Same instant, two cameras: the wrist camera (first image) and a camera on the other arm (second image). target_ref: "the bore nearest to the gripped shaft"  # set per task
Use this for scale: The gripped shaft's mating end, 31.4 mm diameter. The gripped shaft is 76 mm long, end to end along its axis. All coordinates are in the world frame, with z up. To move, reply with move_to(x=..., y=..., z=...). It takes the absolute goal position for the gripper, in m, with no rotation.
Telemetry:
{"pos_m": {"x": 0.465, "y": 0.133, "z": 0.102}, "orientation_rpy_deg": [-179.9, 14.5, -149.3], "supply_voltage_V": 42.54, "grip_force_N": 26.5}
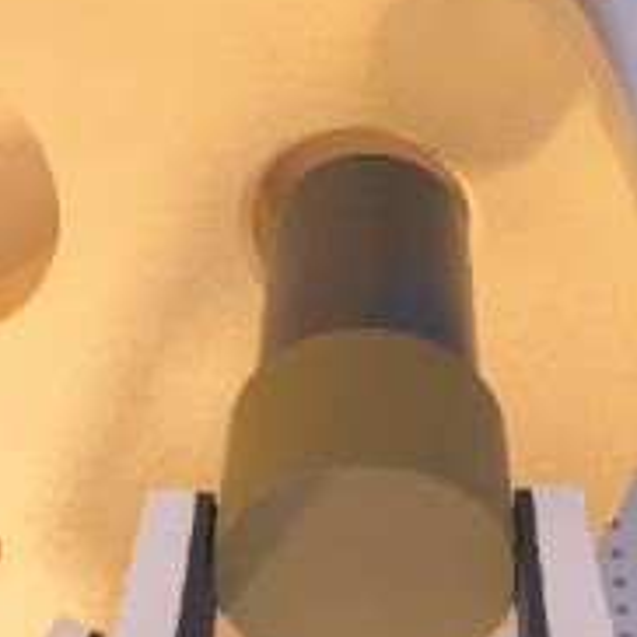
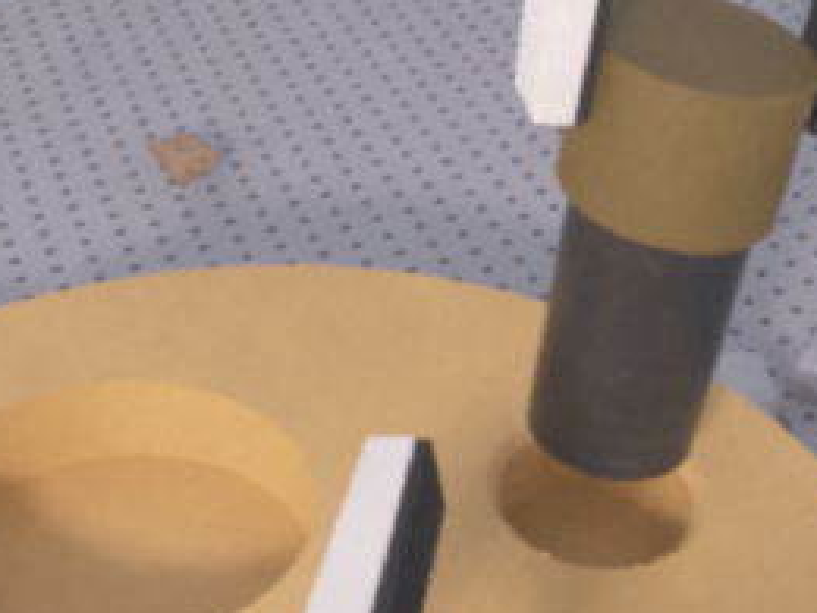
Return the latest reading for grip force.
26.5 N
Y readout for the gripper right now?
0.133
